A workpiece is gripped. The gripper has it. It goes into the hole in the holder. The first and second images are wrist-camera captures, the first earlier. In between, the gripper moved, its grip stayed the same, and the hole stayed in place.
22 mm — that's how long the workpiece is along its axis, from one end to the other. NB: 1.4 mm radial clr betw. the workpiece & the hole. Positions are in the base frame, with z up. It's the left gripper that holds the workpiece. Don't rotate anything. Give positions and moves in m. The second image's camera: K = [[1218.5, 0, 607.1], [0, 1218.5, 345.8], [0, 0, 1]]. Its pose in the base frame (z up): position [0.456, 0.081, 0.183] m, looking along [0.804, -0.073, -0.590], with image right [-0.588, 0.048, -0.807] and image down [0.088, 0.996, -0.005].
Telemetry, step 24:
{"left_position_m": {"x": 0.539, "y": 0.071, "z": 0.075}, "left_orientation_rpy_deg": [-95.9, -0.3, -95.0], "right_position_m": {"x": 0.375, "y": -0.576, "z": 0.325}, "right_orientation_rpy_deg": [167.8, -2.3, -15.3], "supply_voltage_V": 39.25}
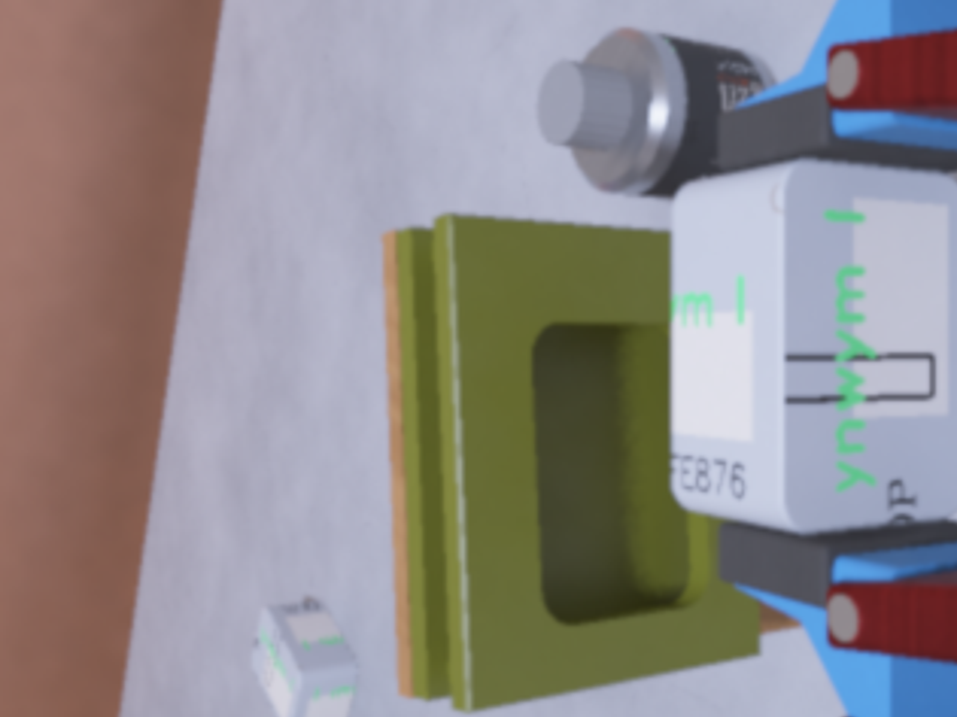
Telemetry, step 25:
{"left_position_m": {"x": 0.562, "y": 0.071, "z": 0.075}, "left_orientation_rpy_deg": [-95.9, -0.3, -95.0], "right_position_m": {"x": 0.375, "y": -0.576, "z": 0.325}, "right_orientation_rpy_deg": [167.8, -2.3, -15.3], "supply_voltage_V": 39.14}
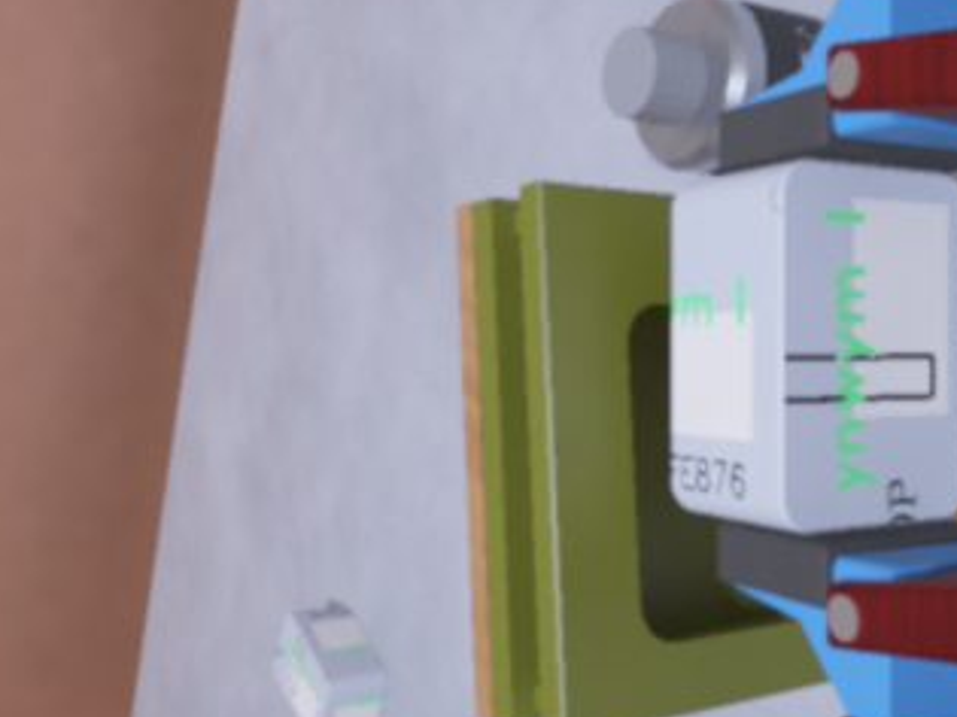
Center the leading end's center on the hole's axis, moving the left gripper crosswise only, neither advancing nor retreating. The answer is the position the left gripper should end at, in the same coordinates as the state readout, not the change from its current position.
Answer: {"x": 0.562, "y": 0.087, "z": 0.074}

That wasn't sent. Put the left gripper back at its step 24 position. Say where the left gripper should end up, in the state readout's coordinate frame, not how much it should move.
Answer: {"x": 0.539, "y": 0.071, "z": 0.075}

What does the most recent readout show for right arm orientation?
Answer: [167.8, -2.3, -15.3]
